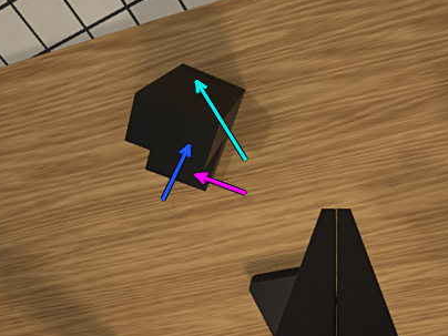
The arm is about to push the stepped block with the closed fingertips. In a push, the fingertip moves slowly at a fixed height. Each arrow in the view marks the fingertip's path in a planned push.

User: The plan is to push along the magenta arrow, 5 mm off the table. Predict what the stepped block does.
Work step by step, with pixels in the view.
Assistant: The push goes from (244, 192) to (196, 175).
In the view, it goes mostly left.
The center of mass is at (191, 125). Projected to the push's height, it's at (200, 114).
The push's line passes below the center of mass.
Pushing left, below the center of mass, turns it clockwise.
Answer: It slides, and turns clockwise by about 20° (seen from above).
